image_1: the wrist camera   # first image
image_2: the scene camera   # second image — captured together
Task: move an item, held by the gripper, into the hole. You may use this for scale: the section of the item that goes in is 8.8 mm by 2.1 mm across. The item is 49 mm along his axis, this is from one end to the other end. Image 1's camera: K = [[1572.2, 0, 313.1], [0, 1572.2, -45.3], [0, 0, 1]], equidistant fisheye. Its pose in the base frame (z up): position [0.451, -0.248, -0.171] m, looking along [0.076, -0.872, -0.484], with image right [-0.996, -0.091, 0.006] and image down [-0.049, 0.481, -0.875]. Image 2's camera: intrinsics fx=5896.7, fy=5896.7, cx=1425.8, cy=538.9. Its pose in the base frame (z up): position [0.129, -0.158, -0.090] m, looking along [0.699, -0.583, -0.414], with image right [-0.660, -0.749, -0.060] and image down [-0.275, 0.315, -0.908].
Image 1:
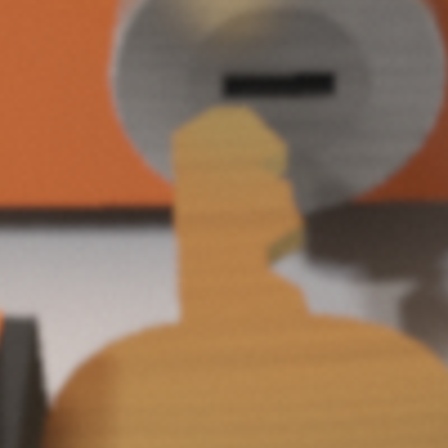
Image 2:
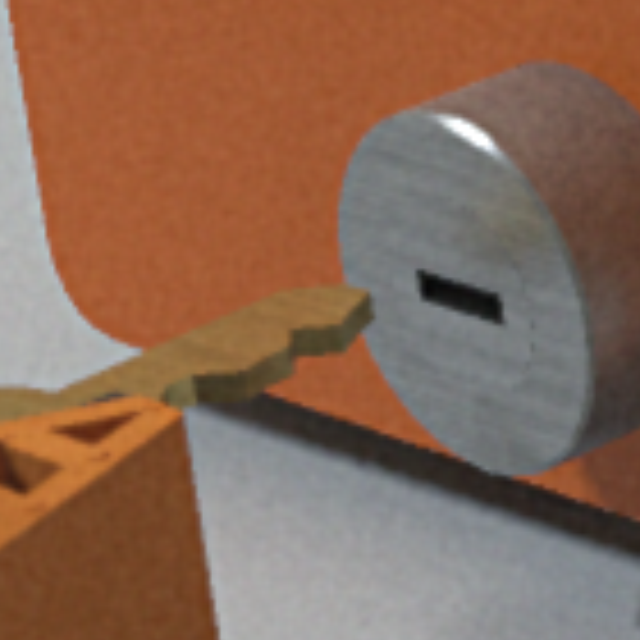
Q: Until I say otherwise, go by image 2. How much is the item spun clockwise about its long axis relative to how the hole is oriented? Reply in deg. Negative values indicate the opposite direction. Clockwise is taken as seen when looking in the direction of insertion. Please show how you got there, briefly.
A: Across its tip, its midline runs from (357, 287) to (361, 316)
Matched to the hole, that would run from (357, 287) to (361, 316)
So it's rolled about 0°
Answer: 0

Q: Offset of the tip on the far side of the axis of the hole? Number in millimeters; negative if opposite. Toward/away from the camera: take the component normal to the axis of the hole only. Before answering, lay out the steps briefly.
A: Image 2: tip at (359, 302), hole at (460, 297)
Image 1: tip at (229, 119), hole at (278, 85)
Let g be the gap along the axis, d the offset away from image 2's camera, and s the offset downward in image 2
s ≈ -2.4 mm
In image 2 it looks 6.5 mm out along the axis: 0.82 g + 0.57 d = 6.5
In image 1 it looks -3.8 mm across the axis (right is positive): -0.91 d + 0.41 s = -3.8
Solving: g = 5.8 mm, d = 3.1 mm
Answer: 3.1

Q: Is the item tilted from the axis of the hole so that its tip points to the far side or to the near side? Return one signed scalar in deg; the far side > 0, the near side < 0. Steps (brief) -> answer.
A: If it were straight, the item would be seen about 56° from end-on
It's seen about 54° from end-on
Its back end leans 56 - 54 = 2° to the near side, so its tip points to the far side
Answer: 2
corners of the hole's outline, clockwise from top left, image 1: (221, 73), (335, 71), (334, 96), (221, 98)
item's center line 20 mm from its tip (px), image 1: (244, 293)
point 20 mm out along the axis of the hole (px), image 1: (285, 246)
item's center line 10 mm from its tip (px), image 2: (249, 351)
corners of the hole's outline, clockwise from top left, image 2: (416, 267), (501, 294), (505, 326), (420, 299)
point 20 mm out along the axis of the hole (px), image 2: (232, 393)
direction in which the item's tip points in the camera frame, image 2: [0.62, -0.36, 0.70]
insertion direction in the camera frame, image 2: [0.66, -0.35, 0.67]
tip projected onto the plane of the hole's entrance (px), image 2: (423, 275)
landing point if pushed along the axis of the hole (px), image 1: (230, 77)

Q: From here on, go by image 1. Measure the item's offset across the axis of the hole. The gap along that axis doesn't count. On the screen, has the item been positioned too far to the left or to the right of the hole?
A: It has been positioned too far to the left.

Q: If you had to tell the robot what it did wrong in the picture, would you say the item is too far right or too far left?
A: I'd say it's too far left.

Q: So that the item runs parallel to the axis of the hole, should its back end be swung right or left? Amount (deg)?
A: 3° left

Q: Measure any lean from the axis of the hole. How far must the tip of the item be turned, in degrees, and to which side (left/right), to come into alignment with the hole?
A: 3 degrees, right
